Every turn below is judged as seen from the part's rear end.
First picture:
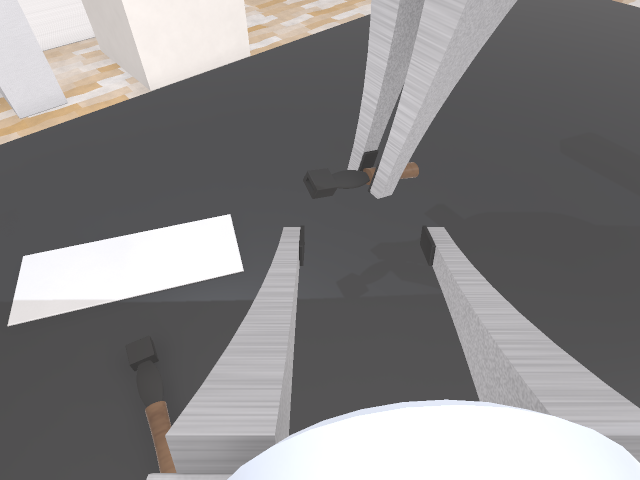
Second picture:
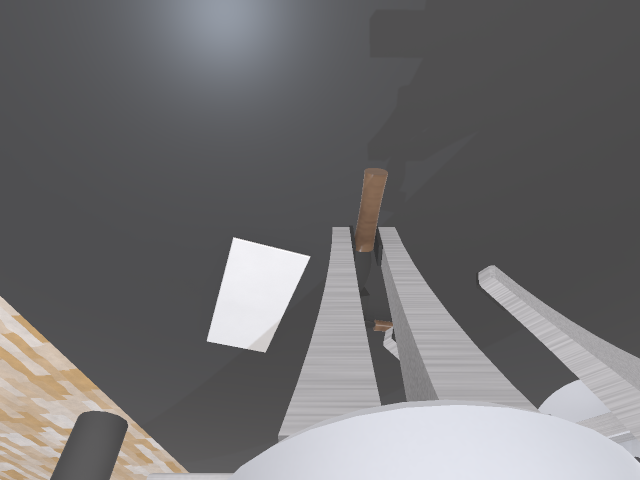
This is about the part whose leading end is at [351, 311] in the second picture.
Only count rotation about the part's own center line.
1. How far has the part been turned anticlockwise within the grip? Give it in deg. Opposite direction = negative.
17.3
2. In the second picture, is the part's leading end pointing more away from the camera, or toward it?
away
